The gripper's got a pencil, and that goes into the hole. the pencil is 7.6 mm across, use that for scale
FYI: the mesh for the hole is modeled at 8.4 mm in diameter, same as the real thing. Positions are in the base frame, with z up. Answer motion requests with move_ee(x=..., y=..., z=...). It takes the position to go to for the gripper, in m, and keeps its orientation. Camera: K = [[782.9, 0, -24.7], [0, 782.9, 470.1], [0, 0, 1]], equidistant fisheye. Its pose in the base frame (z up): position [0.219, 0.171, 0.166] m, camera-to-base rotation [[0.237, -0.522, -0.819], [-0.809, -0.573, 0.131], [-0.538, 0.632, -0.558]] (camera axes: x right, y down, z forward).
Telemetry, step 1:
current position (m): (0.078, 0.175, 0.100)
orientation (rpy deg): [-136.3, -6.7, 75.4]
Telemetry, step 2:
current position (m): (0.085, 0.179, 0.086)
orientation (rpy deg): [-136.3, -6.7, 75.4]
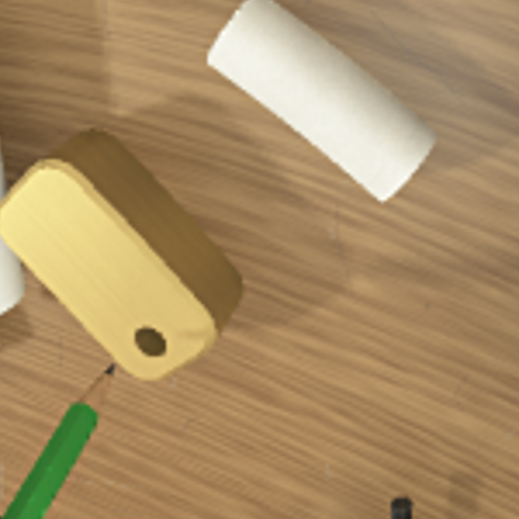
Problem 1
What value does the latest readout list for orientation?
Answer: [-136.3, -6.7, 75.4]
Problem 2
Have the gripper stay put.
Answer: move_ee(x=0.085, y=0.179, z=0.086)
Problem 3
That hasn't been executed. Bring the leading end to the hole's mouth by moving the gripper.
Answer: move_ee(x=0.088, y=0.175, z=0.076)
